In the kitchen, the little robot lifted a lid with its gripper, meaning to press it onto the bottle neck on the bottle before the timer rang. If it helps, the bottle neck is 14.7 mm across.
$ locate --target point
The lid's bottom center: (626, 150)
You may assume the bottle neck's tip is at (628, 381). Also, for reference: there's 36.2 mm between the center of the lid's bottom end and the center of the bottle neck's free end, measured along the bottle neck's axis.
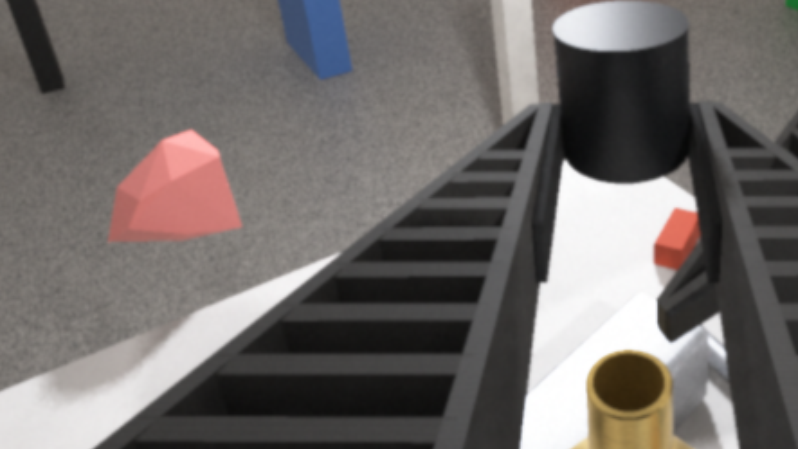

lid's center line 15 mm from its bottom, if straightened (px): (624, 67)
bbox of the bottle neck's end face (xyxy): [584, 347, 672, 418]
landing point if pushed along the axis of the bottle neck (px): (630, 319)

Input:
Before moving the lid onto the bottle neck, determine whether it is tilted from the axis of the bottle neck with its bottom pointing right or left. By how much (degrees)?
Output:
1° right

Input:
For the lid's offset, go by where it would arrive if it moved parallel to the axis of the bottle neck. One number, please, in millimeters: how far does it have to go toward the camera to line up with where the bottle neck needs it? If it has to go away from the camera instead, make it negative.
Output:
+14 mm

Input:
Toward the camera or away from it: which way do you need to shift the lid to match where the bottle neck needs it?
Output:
Toward
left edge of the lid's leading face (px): (564, 152)
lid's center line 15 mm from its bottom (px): (622, 67)
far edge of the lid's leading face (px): (625, 119)
